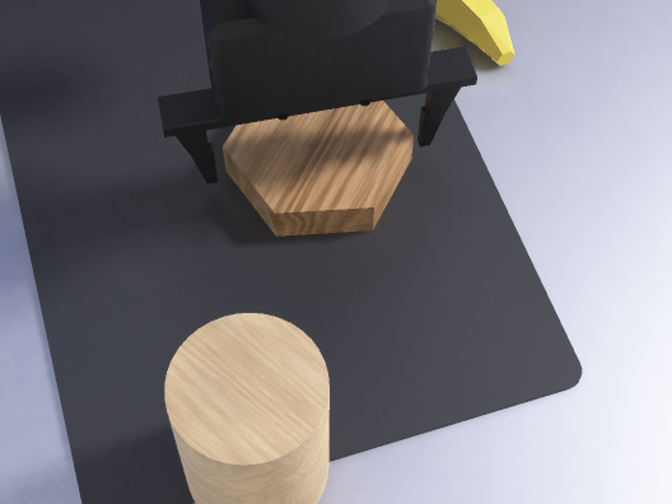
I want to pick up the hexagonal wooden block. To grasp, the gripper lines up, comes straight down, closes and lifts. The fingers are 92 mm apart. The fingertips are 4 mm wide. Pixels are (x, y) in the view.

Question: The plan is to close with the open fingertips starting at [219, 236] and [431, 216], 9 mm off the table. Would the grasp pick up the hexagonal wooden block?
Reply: No
